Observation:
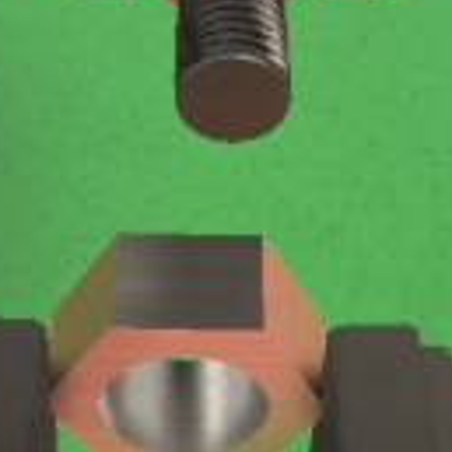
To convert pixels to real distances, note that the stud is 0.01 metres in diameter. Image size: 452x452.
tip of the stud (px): [233, 101]
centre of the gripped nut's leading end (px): [188, 311]
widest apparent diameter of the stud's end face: 116 px
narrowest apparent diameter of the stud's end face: 89 px
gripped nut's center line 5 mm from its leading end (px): [186, 367]
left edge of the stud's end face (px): [175, 102]
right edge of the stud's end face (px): [291, 101]
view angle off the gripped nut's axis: 48.8°
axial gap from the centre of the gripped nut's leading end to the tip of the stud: 22.5 mm
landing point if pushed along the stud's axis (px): [192, 104]

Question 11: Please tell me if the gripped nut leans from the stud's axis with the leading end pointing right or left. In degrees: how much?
right, 0.5°

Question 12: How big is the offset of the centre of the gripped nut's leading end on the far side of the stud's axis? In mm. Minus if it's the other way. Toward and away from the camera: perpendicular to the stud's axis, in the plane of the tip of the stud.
0.3

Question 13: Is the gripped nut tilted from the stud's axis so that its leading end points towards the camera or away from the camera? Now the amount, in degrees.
away, 0.6°
